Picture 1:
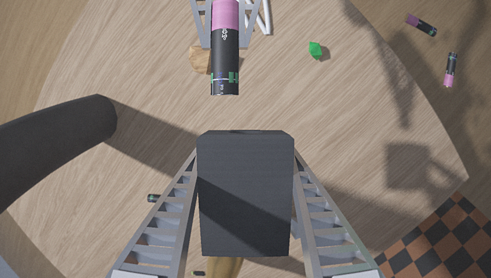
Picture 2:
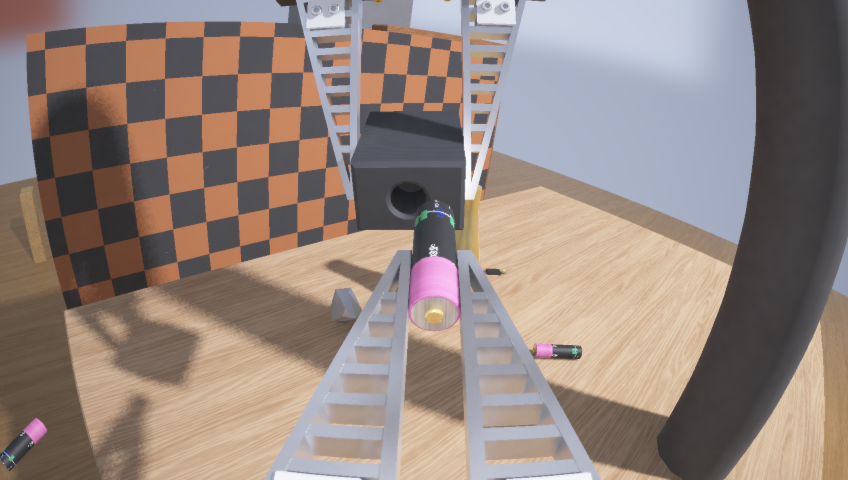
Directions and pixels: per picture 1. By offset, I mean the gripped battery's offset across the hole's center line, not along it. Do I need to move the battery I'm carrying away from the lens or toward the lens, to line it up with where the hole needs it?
I need to move it away from the lens.
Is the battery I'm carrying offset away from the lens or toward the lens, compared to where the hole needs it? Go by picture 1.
It's offset toward the lens.
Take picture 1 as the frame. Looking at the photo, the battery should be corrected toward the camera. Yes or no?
No
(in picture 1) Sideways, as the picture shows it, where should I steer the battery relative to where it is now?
Further right
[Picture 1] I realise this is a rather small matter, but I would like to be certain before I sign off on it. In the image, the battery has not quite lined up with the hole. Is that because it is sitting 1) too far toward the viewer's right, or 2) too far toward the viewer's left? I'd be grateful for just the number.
2
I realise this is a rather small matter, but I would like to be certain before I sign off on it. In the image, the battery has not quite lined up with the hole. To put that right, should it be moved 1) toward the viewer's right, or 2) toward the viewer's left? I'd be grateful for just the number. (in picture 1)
1
